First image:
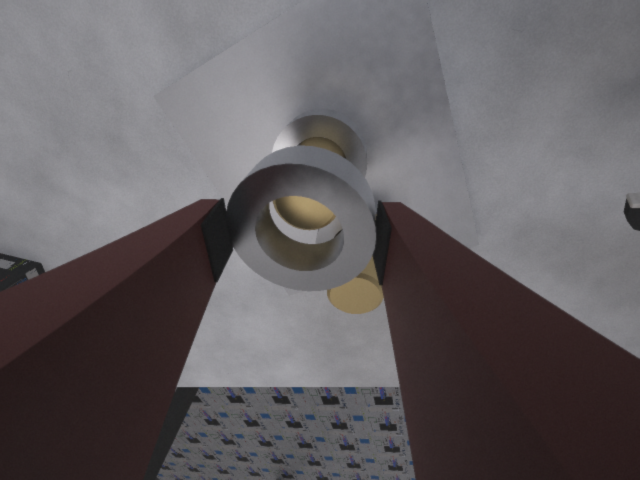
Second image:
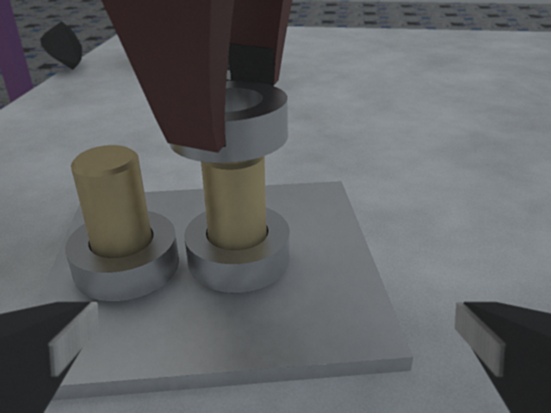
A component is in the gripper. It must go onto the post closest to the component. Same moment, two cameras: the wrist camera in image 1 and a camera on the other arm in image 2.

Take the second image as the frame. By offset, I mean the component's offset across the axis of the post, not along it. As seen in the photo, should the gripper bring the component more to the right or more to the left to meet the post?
It should bring it more to the right.
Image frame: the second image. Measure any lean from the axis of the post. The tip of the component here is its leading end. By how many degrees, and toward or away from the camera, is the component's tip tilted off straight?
2 degrees, toward the camera.
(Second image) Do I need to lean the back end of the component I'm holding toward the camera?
Yes.
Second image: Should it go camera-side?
No.
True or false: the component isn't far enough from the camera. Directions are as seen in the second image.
True
